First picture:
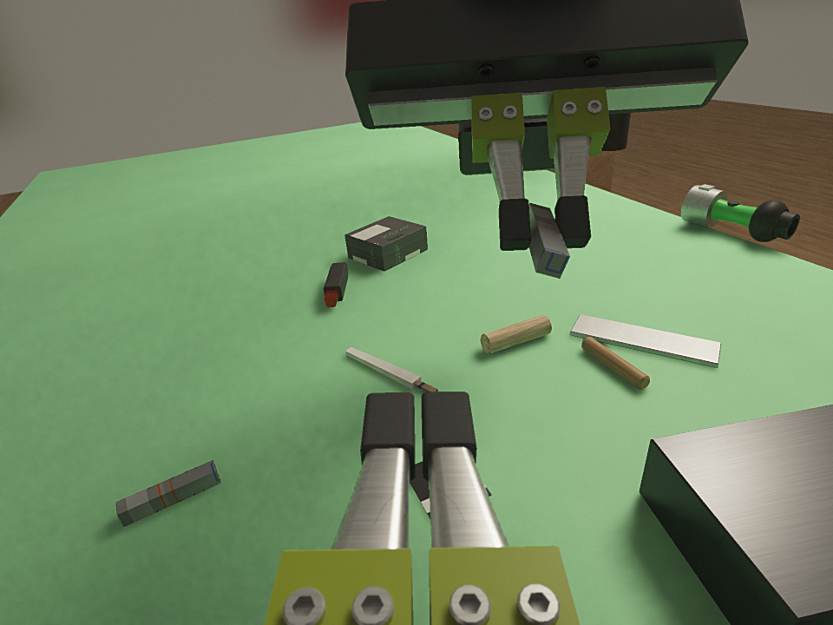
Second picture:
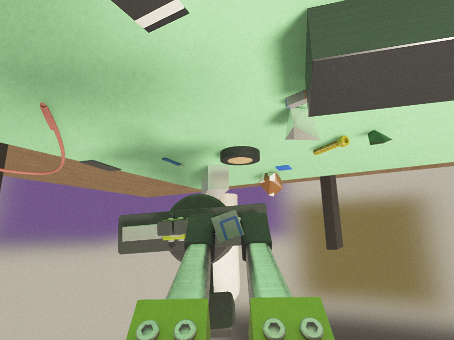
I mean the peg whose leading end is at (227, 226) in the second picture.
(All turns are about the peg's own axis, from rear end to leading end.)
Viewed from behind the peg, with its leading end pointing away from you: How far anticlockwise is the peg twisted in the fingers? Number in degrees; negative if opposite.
18
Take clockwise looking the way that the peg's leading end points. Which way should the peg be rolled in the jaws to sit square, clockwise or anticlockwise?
clockwise
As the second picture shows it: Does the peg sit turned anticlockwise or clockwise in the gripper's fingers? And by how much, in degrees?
anticlockwise, 18 degrees
